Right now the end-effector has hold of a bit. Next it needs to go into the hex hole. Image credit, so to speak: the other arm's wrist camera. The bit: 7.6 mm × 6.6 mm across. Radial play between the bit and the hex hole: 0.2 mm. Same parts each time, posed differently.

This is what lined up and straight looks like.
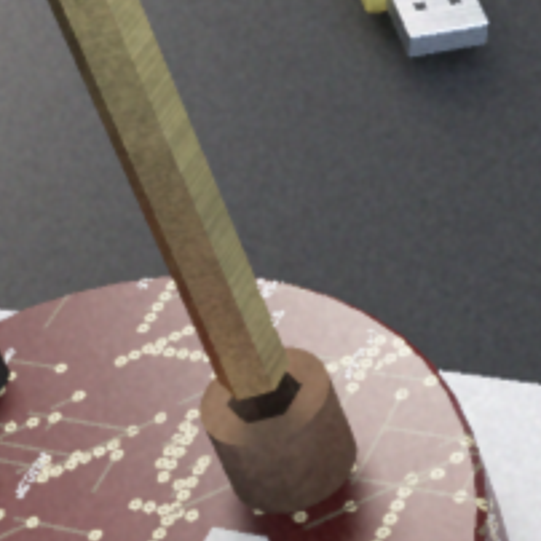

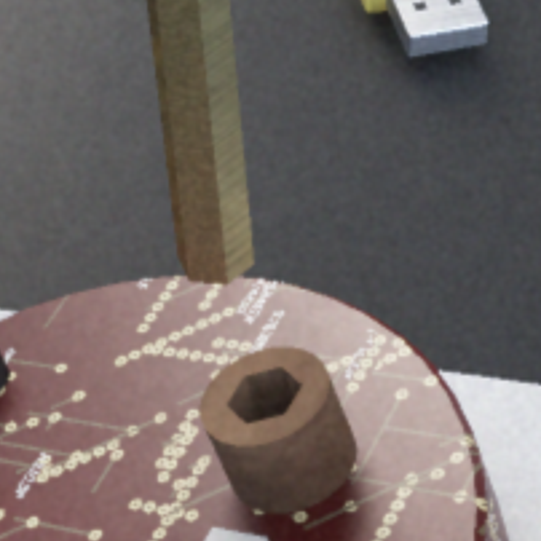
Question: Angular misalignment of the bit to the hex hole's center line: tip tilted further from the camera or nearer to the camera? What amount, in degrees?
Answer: 4° further
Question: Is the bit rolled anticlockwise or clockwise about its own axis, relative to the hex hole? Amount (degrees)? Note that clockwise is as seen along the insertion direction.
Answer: 14° clockwise
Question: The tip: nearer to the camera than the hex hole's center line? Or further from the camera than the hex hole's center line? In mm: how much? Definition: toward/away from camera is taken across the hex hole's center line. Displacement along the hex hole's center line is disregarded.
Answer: 1.6 mm further
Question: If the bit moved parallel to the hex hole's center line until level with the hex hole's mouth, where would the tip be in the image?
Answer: [266, 382]

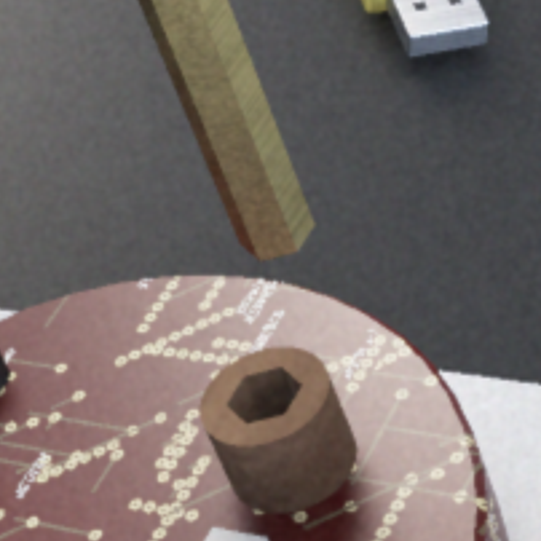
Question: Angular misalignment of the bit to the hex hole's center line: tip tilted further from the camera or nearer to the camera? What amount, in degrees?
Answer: 0°
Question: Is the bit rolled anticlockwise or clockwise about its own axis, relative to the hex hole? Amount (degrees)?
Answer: 1° clockwise
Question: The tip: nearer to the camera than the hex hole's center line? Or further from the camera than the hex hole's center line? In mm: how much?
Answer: 1.5 mm further
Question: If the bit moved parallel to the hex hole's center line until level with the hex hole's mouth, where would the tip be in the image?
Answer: [327, 358]

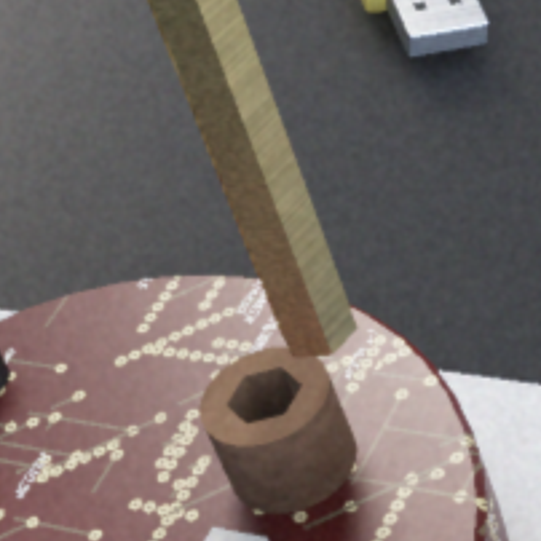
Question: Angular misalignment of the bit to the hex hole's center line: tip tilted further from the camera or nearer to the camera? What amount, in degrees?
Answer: 2° further
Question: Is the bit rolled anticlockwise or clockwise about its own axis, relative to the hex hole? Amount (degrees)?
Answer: 14° clockwise
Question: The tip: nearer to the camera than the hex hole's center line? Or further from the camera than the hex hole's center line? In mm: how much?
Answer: 10.0 mm nearer
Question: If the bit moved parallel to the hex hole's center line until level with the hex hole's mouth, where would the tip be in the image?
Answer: [358, 429]

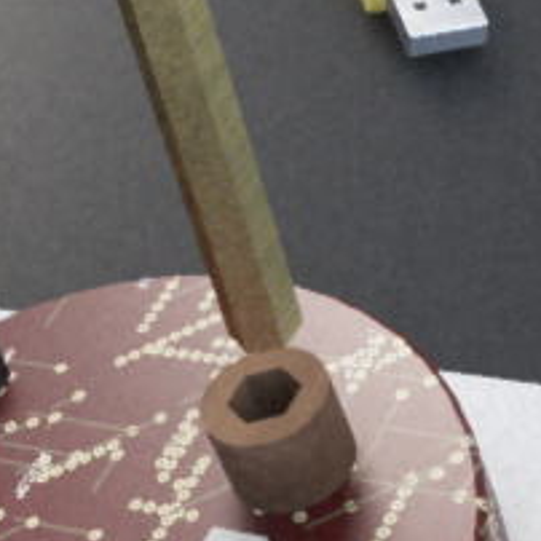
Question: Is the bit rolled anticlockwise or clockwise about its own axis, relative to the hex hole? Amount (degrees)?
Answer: 3° clockwise
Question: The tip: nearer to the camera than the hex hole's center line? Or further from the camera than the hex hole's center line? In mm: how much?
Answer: 2.6 mm nearer
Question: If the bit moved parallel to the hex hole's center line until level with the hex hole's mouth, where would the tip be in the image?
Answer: [295, 399]

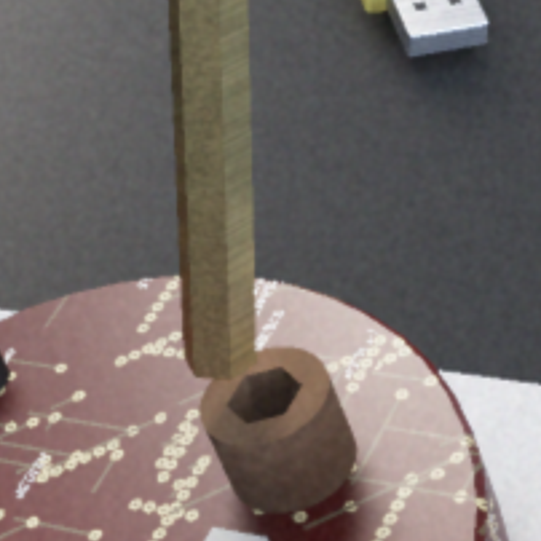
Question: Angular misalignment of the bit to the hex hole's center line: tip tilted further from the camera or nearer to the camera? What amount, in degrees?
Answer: 5° nearer
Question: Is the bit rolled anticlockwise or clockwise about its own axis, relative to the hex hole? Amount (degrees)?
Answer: 13° clockwise
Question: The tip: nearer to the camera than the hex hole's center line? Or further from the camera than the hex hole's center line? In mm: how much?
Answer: 3.1 mm further
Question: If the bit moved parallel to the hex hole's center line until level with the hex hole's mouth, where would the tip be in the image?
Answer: [230, 387]
